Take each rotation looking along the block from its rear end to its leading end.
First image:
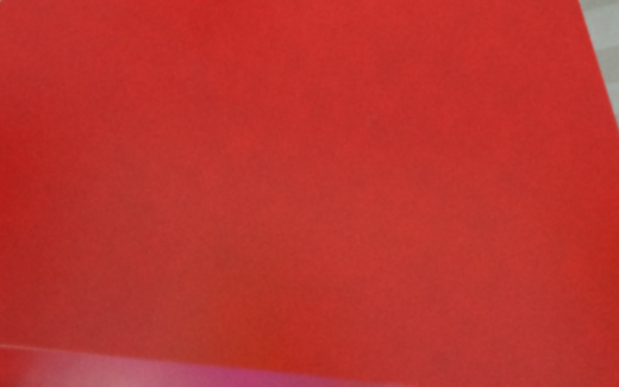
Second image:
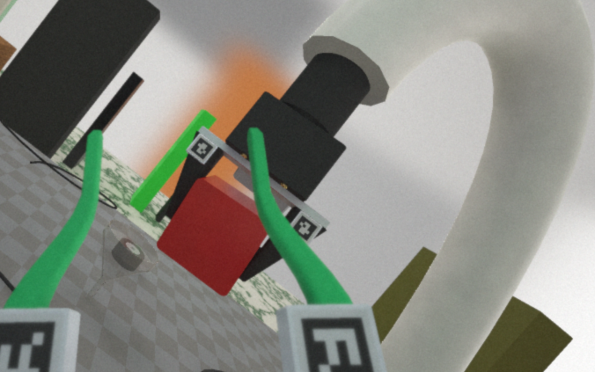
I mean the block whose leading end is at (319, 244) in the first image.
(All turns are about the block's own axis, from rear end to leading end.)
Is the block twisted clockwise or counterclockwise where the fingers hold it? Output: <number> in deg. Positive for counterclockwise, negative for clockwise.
-5
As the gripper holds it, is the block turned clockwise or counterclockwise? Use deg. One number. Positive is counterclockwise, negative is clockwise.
-5
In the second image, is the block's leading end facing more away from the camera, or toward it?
toward
